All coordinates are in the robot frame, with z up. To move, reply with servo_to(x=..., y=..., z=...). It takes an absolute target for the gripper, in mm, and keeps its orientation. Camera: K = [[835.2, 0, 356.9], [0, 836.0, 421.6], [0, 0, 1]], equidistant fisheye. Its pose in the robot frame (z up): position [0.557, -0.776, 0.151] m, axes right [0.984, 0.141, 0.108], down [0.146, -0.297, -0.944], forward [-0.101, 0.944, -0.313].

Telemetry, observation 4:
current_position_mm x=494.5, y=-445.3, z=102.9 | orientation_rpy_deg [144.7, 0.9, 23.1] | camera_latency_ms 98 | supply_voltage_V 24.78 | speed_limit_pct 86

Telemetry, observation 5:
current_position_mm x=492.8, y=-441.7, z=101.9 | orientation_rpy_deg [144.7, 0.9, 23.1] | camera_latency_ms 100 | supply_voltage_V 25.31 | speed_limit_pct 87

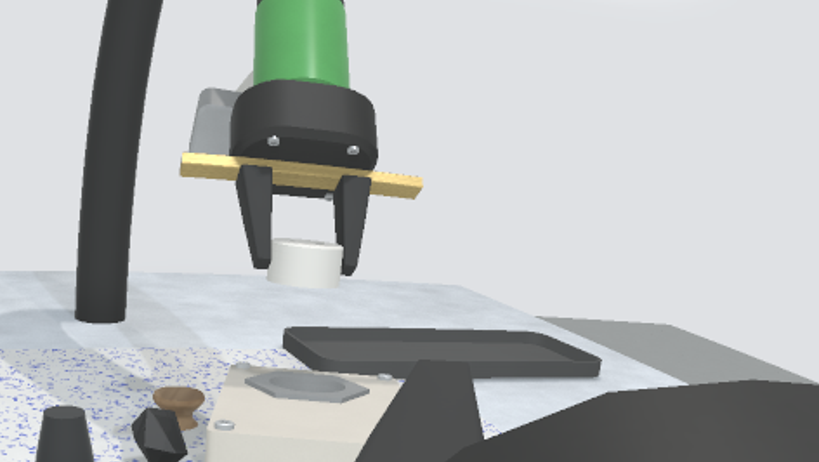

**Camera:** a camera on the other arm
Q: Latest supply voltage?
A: 25.31 V
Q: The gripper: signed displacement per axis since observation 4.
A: x=-1.7, y=3.6, z=-1.0
